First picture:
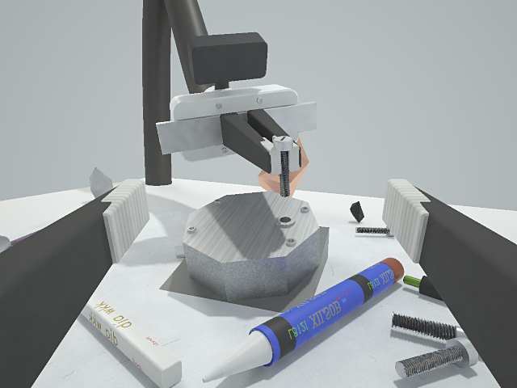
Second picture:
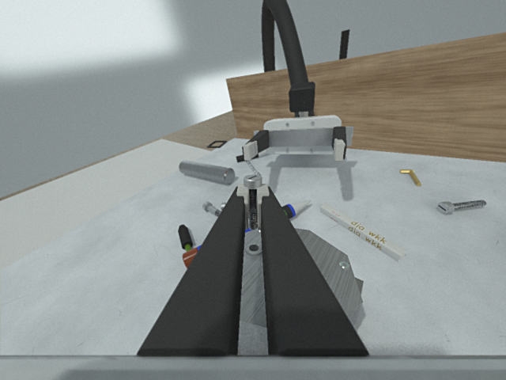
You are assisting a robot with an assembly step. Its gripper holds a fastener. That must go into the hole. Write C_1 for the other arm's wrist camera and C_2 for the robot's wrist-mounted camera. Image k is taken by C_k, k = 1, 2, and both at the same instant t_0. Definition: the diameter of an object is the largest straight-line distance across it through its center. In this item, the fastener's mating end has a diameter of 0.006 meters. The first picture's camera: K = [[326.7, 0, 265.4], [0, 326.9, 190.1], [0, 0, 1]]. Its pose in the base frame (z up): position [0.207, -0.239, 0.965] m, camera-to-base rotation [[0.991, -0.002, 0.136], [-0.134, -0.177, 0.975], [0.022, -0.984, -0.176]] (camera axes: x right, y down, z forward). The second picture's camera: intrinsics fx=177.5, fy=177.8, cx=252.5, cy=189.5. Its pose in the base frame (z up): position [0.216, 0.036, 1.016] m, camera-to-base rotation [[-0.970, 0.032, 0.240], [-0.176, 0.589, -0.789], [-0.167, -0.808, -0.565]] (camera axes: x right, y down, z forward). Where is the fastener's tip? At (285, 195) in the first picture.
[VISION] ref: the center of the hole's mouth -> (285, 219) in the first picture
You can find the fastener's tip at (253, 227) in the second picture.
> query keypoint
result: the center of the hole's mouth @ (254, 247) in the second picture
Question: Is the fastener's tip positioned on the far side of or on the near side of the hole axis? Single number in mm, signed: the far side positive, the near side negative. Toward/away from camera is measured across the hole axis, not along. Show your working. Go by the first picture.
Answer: The first picture: leading end at (285, 195), hole at (285, 219)
The second picture: leading end at (253, 227), hole at (254, 247)
Let g be the gap along the axis, d the offset away from the first picture's camera, and s the offset to the right in the first picture
s ≈ 0.6 mm
In the first picture it looks 14.8 mm out along the axis: 0.86 g + 0.51 d = 14.8
In the second picture it looks 13.1 mm out along the axis: 0.76 g - 0.6 d + 0.23 s = 13.1
Solving: g = 17.1 mm, d = 0.1 mm
Final answer: 0.1
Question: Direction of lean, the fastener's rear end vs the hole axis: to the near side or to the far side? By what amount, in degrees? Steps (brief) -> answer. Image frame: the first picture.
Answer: If it were straight, the fastener would be seen about 64° from end-on
It's seen about 64° from end-on
Its rear end leans 64 - 64 = 0°
Final answer: 0 degrees
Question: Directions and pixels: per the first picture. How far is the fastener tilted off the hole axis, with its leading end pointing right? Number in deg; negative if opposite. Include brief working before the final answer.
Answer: Leading end at (285, 195)
30 mm back along its center line: (283, 148)
If it were straight, that would be at (283, 148)
The difference has a component of 0.1 px right
At about 1.74 px/mm, that's 0.1 / 1.74 = 0.1 mm
Its rear end leans asin(0.1 / 30) = 0° that way
Final answer: 0
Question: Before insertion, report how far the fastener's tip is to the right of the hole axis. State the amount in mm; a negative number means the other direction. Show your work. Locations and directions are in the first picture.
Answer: Leading end at (285, 195), hole at (285, 219)
Gap along the axis ≈ 17.1 mm
Pushed straight in, it lands at (286, 219)
Its miss has a component of 1.0 px right
Scale that way ≈ 1.57 px/mm
Offset = 1.0 / 1.57 = 0.6 mm
Final answer: 0.6
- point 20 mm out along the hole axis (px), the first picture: (284, 191)
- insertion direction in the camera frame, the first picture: [0.06, 0.90, 0.43]
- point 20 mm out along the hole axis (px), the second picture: (254, 224)
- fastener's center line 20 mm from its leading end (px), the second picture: (252, 201)
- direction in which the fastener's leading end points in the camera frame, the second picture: [0.00, 0.93, 0.38]
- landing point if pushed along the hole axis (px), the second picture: (253, 247)
